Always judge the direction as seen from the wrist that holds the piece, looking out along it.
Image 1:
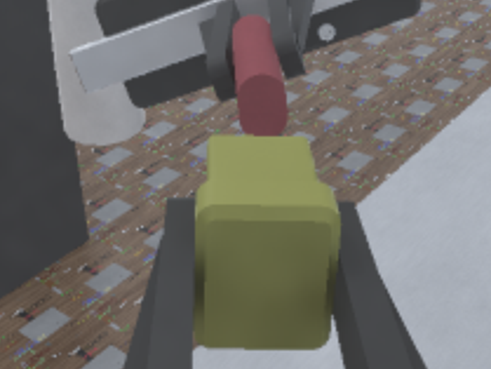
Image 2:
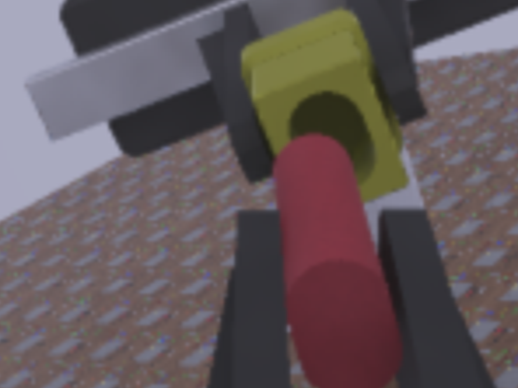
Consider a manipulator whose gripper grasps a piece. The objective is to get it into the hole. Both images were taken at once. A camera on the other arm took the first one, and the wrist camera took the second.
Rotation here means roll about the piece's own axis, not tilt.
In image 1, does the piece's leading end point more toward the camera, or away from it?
Toward
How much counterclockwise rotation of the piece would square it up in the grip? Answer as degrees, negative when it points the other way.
-15.3
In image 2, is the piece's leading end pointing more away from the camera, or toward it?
Away
